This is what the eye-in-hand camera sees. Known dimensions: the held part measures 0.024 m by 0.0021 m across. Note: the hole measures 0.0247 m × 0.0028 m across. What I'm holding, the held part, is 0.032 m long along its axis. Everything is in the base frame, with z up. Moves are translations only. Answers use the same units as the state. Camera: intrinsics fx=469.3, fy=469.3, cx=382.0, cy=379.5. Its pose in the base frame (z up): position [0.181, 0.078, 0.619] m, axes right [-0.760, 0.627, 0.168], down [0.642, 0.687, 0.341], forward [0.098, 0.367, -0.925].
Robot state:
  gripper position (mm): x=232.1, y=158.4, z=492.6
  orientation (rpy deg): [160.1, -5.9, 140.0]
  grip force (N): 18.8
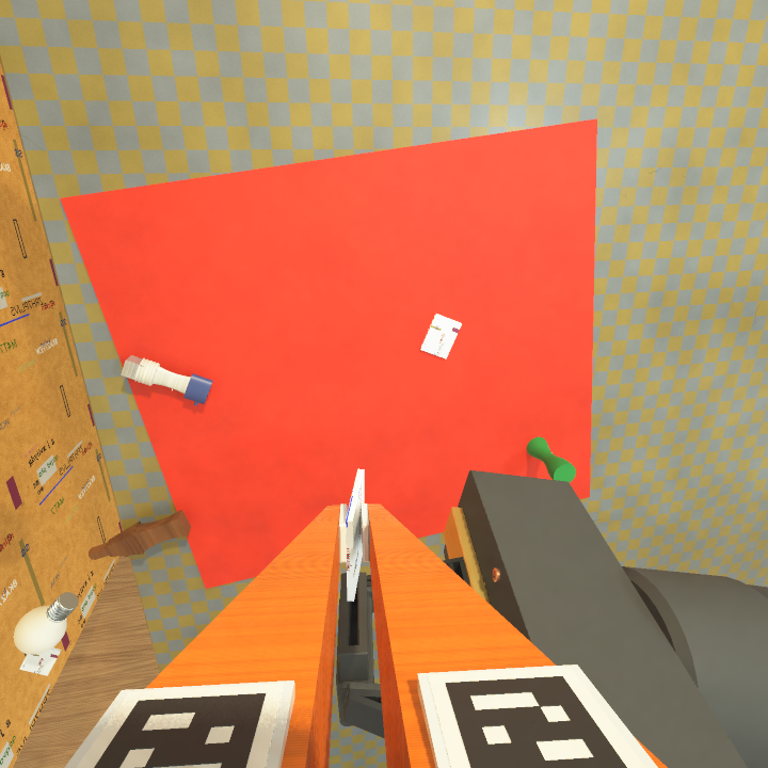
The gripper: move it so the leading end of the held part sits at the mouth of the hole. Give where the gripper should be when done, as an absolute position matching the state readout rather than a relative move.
x=243.0, y=169.4, z=493.5
